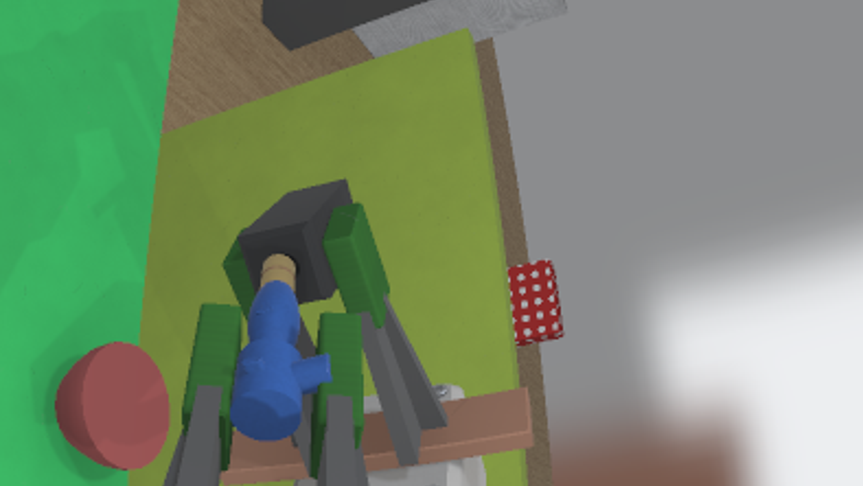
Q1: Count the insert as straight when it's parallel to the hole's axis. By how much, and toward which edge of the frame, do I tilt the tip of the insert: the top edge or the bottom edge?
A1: 12° toward the bottom edge
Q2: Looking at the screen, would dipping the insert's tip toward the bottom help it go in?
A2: Yes
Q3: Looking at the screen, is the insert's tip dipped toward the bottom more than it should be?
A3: No
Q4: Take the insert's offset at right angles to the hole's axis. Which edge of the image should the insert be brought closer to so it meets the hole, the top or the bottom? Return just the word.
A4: bottom
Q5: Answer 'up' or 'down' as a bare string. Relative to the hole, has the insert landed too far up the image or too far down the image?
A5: up
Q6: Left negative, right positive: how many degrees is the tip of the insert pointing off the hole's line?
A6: -13°
